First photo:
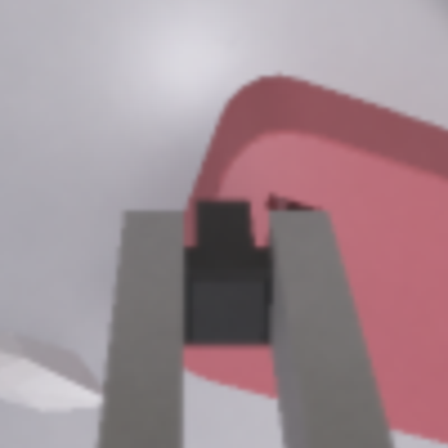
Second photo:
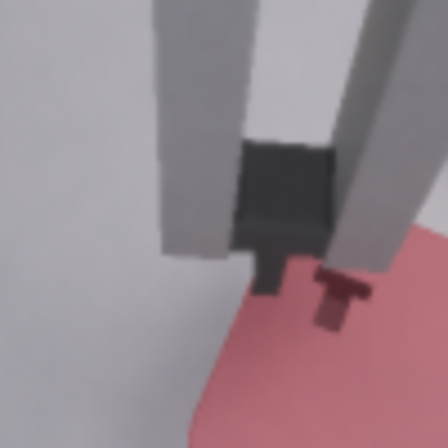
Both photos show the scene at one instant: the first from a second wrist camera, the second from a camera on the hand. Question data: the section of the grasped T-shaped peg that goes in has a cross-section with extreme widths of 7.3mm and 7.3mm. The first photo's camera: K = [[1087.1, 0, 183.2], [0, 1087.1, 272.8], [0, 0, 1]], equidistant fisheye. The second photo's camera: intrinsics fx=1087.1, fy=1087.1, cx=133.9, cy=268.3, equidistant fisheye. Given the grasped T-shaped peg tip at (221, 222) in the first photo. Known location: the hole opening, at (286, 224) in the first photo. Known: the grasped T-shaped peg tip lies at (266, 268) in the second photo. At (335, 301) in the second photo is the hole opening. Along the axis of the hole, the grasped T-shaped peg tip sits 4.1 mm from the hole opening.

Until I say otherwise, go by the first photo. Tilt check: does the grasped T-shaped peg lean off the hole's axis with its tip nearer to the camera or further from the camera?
Further

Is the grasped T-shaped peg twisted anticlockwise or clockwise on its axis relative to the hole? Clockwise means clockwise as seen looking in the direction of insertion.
Anticlockwise

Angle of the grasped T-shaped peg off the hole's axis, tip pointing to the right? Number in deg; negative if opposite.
-1

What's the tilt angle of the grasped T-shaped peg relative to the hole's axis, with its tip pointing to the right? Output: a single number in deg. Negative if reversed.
-1

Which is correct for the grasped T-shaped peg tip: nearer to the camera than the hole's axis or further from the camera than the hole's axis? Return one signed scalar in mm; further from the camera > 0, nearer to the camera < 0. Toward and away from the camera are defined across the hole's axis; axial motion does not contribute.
-3.4

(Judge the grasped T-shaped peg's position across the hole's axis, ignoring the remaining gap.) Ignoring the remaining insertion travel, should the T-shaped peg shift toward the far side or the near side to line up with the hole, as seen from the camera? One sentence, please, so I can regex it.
It should shift toward the far side.
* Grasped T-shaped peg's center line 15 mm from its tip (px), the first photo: (225, 273)
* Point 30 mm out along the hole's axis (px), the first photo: (302, 343)
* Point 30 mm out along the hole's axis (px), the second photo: (372, 220)
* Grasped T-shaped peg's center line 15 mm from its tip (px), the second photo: (277, 221)
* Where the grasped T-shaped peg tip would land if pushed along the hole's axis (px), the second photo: (264, 278)
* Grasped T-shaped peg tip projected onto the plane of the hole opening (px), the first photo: (221, 208)
